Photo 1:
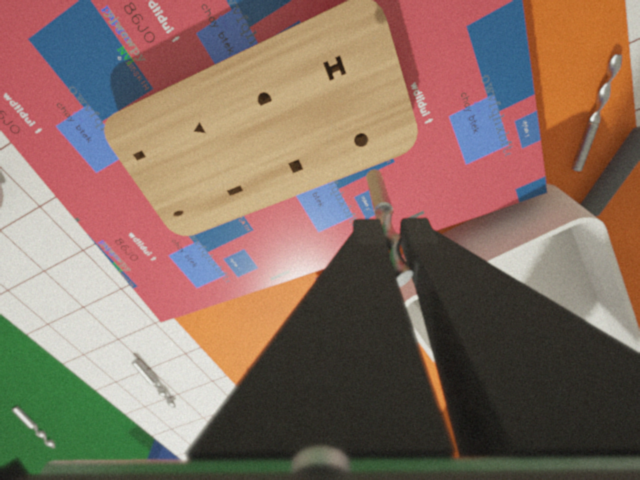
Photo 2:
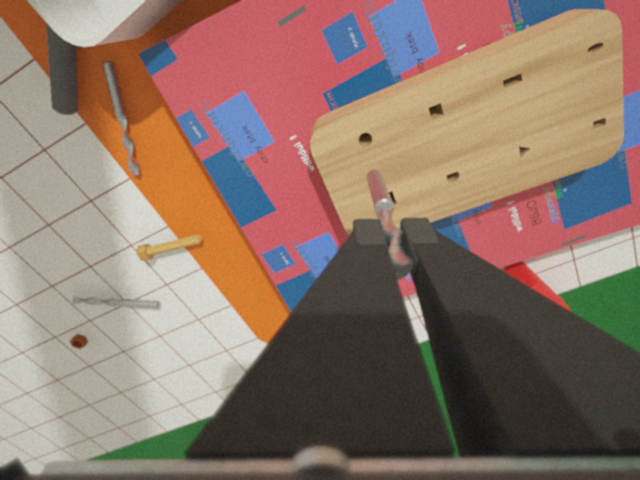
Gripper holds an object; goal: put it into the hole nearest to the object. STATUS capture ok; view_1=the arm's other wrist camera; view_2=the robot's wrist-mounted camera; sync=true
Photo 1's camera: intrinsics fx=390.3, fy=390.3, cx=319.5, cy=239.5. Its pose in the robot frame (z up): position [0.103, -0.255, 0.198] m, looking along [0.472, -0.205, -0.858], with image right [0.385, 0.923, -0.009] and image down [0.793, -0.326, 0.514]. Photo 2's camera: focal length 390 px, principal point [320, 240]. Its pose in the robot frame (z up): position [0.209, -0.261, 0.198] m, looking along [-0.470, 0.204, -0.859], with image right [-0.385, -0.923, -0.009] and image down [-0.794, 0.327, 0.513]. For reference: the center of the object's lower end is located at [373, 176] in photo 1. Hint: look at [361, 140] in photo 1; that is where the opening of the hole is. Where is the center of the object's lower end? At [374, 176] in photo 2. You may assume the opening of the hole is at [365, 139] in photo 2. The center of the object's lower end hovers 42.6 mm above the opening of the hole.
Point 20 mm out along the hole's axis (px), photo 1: [365, 155]
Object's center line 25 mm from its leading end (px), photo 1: [383, 210]
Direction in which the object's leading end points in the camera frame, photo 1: [0.01, -0.53, 0.85]
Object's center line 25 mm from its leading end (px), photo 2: [383, 207]
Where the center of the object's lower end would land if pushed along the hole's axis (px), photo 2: [363, 140]
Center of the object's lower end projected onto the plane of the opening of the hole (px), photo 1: [363, 139]
